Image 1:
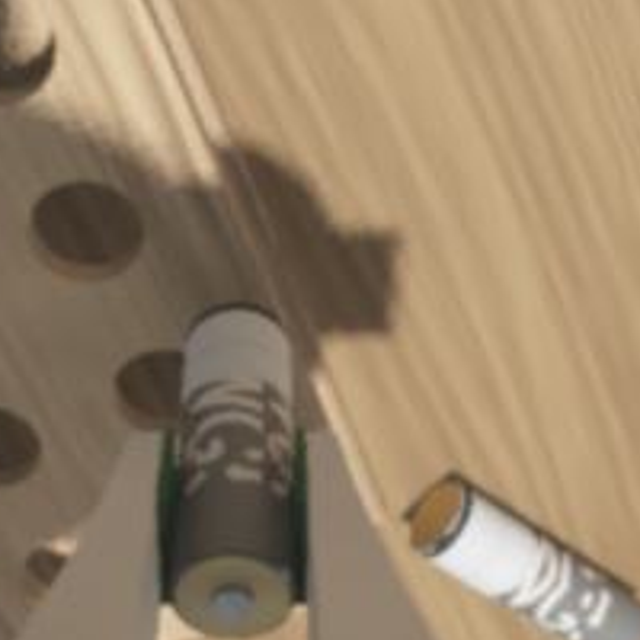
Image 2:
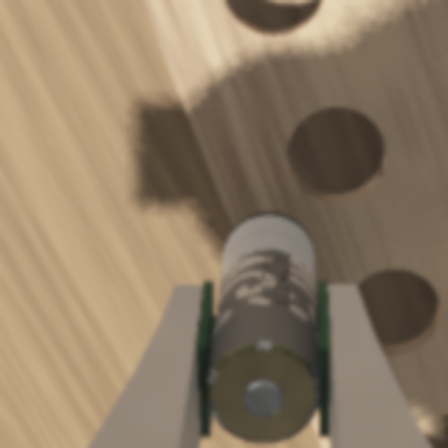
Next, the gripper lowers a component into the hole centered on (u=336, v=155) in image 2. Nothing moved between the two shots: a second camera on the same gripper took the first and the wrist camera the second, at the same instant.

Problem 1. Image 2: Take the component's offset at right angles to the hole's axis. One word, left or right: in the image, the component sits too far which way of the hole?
left
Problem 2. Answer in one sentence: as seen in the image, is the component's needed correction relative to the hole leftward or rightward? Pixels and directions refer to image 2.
Its needed correction is rightward.
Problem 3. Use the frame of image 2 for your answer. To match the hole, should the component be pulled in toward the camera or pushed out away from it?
Pulled in
